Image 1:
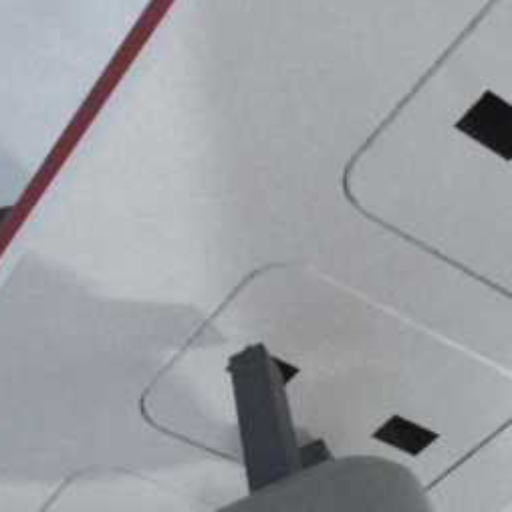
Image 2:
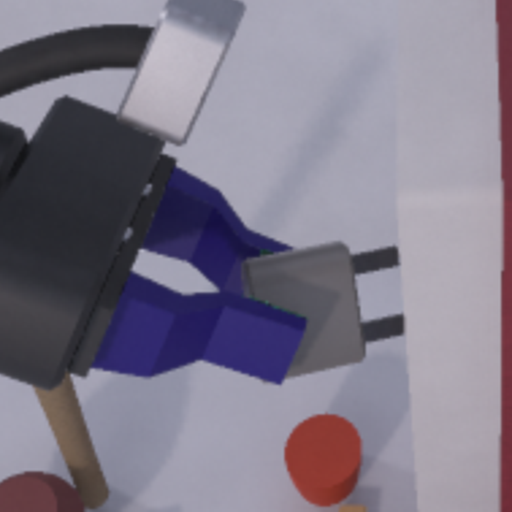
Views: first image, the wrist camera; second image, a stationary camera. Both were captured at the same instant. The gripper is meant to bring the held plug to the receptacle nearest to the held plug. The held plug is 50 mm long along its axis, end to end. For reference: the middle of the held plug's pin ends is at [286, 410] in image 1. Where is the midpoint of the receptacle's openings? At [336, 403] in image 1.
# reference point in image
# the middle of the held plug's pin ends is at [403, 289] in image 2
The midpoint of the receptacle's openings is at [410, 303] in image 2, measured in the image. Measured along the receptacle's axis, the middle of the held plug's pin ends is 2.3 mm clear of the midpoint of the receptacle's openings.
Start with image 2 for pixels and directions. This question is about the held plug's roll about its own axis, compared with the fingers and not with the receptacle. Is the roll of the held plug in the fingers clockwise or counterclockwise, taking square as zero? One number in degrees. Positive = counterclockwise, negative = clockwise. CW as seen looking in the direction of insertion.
18
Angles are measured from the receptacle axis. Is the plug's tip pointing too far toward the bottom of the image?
No
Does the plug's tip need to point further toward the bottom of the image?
Yes
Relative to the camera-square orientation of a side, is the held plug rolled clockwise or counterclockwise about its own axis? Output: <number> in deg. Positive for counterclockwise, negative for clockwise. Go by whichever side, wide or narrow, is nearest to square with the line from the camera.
-9
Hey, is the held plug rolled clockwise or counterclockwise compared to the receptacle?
Clockwise
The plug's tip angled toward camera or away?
away
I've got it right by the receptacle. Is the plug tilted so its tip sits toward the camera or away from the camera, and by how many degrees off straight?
Tip away from the camera, 11°
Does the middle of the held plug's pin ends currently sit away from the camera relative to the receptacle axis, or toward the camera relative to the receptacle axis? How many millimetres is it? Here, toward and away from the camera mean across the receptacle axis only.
4.5 mm away
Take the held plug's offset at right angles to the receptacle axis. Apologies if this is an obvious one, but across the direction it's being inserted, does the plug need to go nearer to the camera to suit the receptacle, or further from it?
nearer
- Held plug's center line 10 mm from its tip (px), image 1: [305, 498]
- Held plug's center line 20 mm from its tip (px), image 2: [343, 302]
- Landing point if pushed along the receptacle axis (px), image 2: [410, 288]
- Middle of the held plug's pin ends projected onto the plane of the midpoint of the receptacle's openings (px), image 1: [287, 393]
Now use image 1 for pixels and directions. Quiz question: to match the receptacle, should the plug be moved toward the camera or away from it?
Away from it
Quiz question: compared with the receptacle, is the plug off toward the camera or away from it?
Toward it
